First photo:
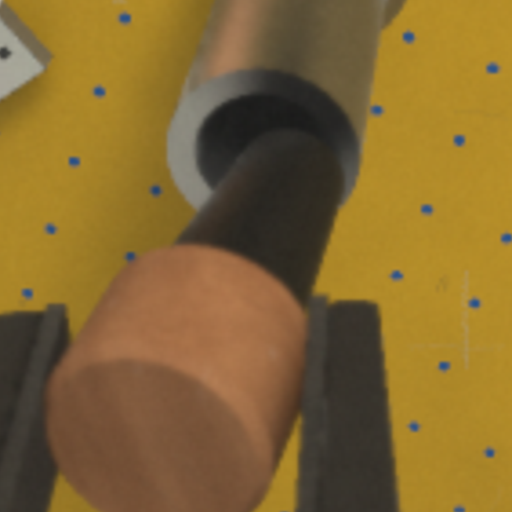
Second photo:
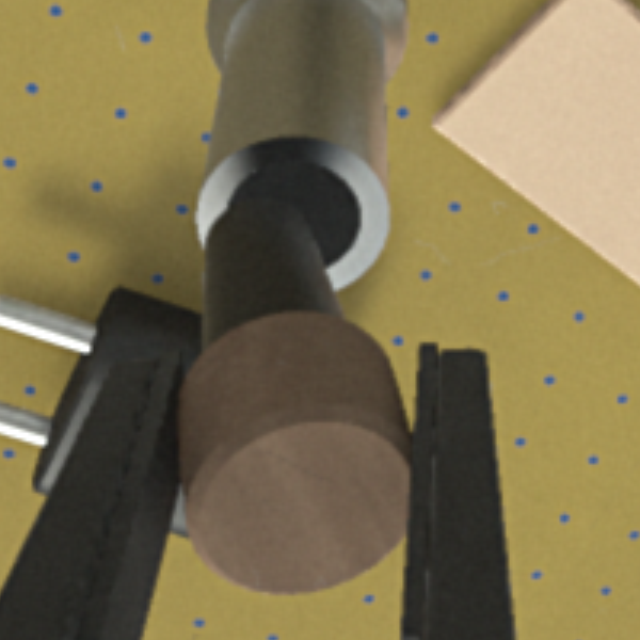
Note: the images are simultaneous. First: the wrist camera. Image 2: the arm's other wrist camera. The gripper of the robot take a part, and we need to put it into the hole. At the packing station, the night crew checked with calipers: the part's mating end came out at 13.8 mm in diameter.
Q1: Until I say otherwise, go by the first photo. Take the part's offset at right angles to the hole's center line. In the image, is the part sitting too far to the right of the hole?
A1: Yes

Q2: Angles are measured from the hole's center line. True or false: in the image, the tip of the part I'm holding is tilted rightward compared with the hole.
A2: True

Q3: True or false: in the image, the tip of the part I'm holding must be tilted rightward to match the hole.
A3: False

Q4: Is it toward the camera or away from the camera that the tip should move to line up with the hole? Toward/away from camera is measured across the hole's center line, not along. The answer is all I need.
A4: away

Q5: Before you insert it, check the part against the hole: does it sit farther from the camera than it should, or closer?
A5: Closer
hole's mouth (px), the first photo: (263, 154)
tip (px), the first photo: (292, 176)
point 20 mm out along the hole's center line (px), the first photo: (233, 272)
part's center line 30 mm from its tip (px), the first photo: (193, 369)
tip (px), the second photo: (258, 243)
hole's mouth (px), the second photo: (293, 219)
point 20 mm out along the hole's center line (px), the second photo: (285, 334)
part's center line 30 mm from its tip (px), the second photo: (293, 431)
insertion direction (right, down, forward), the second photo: [-0.09, -0.39, 0.91]
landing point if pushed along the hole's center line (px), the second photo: (260, 221)
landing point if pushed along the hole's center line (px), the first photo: (297, 154)
